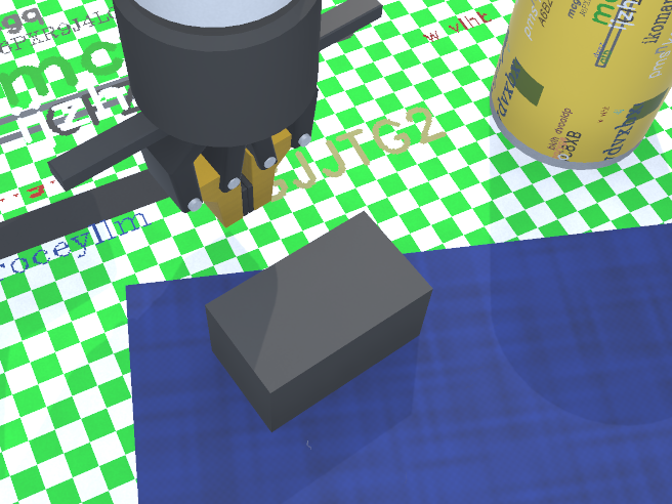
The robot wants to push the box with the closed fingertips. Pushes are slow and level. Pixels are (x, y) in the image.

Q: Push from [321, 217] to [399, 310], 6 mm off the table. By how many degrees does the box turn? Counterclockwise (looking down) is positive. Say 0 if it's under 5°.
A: -44
